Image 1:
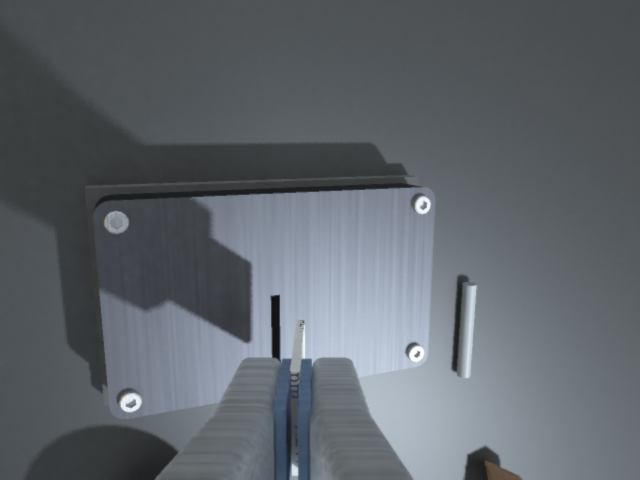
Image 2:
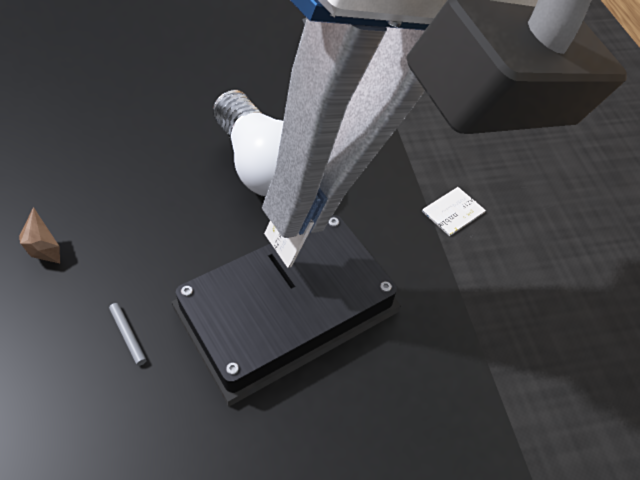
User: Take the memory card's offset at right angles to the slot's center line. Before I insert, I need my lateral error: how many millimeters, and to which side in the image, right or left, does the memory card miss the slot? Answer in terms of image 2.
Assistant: 2 mm, left
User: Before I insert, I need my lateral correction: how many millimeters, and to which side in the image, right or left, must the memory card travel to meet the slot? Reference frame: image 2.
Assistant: 2 mm, right
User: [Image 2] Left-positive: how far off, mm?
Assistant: 2 mm
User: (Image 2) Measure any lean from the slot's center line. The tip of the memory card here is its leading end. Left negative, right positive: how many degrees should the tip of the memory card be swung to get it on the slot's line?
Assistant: 19°
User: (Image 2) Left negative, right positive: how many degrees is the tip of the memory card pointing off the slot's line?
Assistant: -19°
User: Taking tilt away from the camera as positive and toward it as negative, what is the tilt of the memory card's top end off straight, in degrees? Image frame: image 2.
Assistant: +9°
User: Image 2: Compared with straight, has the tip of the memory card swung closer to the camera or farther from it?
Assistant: closer
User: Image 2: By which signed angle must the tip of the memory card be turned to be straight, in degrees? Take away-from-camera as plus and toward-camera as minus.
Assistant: +9°
